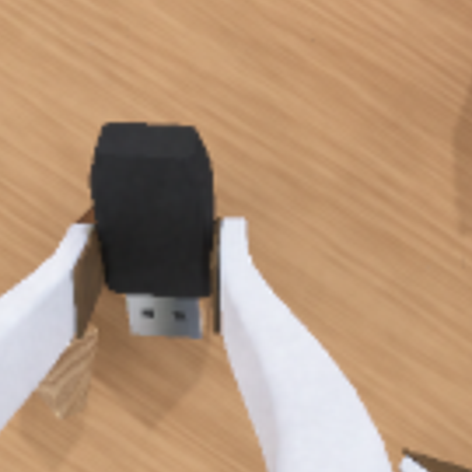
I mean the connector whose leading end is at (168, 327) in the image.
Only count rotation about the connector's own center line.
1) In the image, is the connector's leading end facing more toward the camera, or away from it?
Away
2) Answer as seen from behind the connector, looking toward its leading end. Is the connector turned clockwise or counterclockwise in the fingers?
Clockwise
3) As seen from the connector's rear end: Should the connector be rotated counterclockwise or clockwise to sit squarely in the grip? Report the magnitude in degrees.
Counterclockwise, 8 degrees
